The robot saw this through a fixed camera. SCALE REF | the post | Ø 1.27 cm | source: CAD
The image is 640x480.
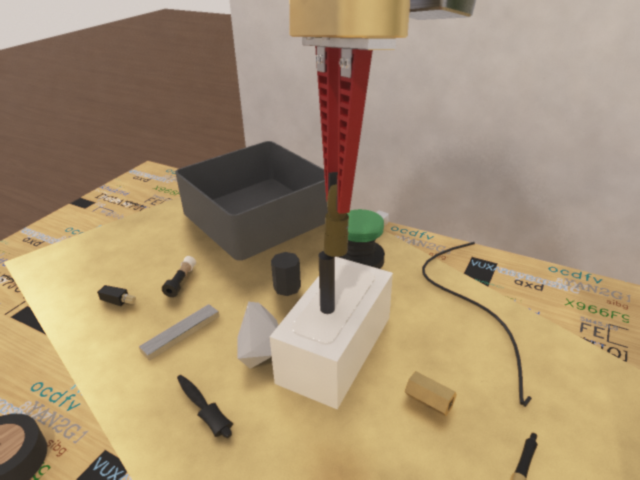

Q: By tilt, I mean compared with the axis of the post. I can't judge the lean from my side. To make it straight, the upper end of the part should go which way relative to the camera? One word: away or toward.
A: toward
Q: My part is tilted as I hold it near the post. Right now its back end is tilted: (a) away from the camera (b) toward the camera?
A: a
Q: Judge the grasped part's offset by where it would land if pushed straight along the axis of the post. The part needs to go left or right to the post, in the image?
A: Left
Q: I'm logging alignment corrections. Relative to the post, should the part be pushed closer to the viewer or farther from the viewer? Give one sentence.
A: It should be pushed closer to the viewer.
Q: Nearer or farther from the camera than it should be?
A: farther
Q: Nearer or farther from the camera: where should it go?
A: nearer
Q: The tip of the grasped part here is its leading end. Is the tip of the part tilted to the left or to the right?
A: The tip is tilted to the left.
